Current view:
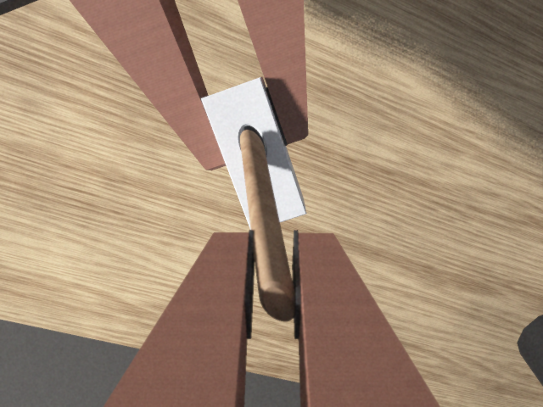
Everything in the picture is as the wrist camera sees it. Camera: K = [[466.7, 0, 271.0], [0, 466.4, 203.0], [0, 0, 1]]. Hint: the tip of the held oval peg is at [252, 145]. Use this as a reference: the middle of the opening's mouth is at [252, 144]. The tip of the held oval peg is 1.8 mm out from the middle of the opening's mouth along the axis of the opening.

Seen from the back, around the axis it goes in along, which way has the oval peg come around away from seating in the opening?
Counterclockwise

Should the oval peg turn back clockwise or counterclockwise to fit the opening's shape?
clockwise

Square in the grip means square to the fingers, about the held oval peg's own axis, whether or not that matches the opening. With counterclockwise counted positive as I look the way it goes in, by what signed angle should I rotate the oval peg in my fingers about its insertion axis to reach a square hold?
-22°

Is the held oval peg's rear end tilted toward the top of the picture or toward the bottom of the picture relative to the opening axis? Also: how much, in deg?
down, 18°

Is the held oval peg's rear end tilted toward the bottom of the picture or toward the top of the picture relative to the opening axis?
down

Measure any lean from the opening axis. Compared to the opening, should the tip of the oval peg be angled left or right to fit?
Right.

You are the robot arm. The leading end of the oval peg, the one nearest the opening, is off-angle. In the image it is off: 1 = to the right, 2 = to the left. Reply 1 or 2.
2

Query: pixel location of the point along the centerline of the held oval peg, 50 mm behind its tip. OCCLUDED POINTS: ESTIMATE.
[272, 264]

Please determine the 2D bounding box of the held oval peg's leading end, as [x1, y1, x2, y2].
[242, 131, 262, 159]

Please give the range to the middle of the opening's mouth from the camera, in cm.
13.4 cm

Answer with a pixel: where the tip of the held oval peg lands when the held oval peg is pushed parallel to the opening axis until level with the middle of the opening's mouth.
[252, 144]

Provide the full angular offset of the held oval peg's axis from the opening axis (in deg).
20°
